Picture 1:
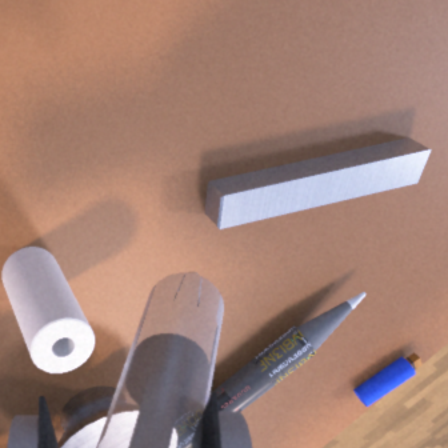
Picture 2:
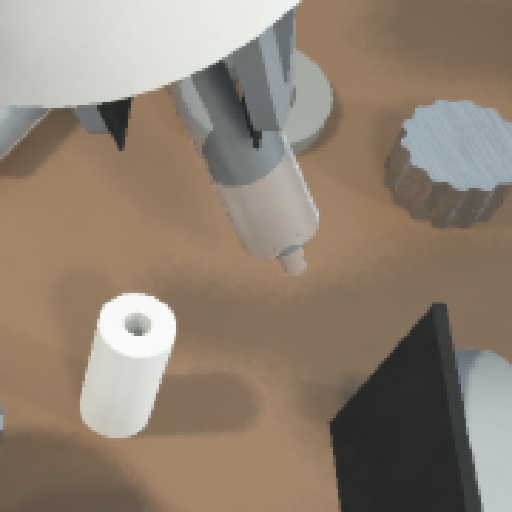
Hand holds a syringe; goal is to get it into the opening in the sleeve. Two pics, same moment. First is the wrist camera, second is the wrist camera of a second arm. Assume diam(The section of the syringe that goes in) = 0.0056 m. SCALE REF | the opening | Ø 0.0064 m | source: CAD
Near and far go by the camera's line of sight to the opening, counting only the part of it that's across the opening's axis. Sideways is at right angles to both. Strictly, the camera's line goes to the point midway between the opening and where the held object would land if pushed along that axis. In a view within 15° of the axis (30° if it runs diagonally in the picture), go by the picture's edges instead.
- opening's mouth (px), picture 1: (63, 347)
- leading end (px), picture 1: (192, 280)
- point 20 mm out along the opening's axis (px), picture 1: (86, 399)
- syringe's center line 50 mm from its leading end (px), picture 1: (153, 431)
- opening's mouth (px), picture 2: (137, 323)
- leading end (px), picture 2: (296, 268)
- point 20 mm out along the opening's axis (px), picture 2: (153, 268)
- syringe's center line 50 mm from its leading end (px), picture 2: (217, 91)
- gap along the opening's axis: 9 mm
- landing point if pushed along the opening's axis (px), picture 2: (286, 292)
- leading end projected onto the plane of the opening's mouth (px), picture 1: (176, 261)
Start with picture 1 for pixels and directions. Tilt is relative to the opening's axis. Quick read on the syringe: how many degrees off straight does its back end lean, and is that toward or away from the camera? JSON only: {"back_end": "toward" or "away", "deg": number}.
{"back_end": "toward", "deg": 18}
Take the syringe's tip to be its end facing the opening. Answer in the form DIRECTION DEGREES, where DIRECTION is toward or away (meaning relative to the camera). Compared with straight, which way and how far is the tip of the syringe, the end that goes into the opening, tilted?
away 18
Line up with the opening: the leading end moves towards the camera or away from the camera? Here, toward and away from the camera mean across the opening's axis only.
away
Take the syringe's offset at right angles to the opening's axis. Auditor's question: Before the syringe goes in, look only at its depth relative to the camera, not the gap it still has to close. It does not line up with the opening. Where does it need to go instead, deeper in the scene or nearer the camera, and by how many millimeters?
Deeper in the scene, 3 mm
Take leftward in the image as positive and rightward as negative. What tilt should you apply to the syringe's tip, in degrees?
28°
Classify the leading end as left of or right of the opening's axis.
right
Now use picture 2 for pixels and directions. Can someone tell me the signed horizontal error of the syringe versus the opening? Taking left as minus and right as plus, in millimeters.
+28 mm
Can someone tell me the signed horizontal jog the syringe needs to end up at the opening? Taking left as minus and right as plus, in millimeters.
-28 mm
